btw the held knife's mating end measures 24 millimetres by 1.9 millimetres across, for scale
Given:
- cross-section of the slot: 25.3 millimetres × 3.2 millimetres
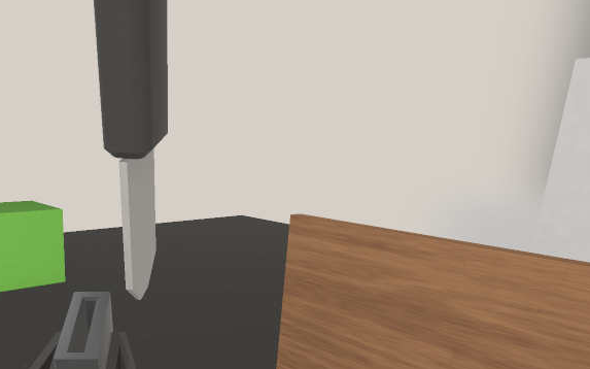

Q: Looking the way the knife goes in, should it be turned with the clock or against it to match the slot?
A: Against it
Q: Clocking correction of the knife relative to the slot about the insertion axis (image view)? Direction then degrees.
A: CCW 13 deg
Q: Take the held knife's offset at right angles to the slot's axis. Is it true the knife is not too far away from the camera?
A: No
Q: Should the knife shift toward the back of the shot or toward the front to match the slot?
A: Toward the front
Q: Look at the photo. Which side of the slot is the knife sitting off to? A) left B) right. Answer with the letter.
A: B
